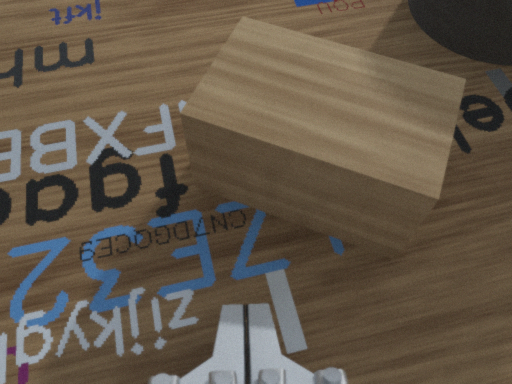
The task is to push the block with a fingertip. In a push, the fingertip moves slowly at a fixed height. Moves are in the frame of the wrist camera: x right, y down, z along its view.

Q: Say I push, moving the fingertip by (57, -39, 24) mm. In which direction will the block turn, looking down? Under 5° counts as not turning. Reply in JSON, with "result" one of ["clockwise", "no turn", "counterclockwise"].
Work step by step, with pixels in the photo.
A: The push goes from (246, 320) to (401, 195).
In the photo, it goes mostly right.
The center of mass is at (318, 137). Projected to the push's height, it's at (314, 157).
The push's line passes below the center of mass.
Pushing right, below the center of mass, turns it counterclockwise.
Answer: {"result": "counterclockwise"}

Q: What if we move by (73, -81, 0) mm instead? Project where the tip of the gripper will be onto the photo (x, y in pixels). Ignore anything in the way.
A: (476, 64)

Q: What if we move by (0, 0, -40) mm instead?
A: (242, 370)

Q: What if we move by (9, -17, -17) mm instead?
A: (276, 276)
